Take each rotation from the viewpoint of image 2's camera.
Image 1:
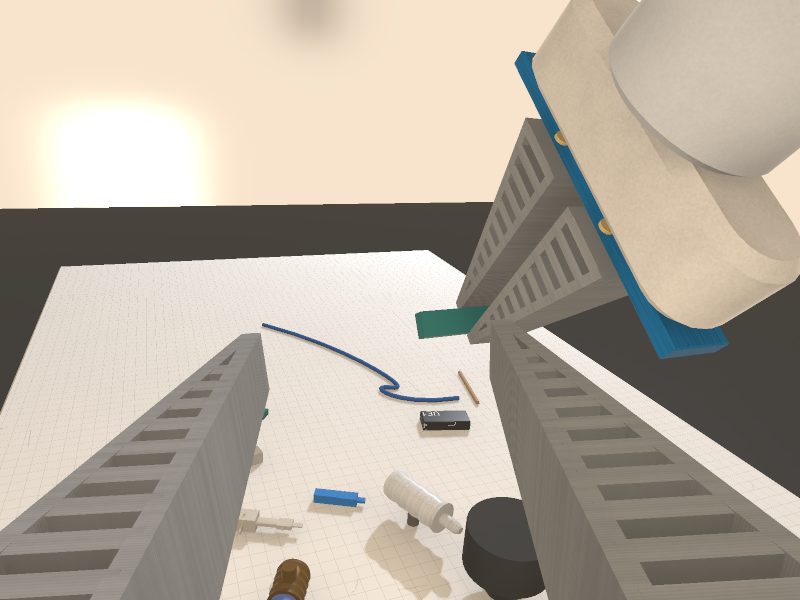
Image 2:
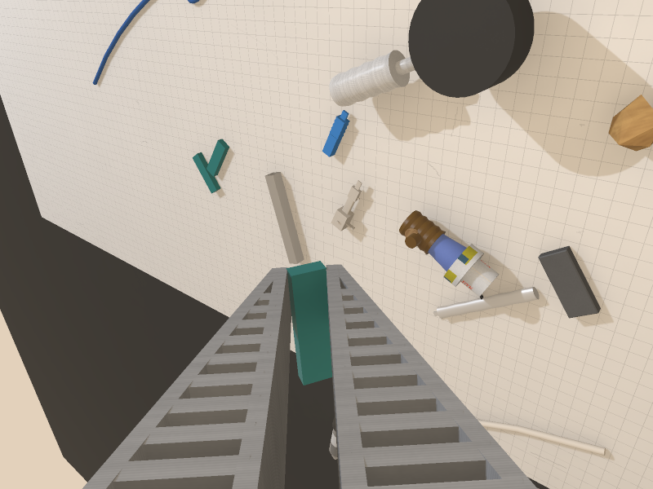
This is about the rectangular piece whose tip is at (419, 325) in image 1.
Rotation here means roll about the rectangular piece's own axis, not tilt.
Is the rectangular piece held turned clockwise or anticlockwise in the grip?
anticlockwise
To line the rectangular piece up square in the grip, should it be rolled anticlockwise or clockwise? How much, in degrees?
18.2° clockwise
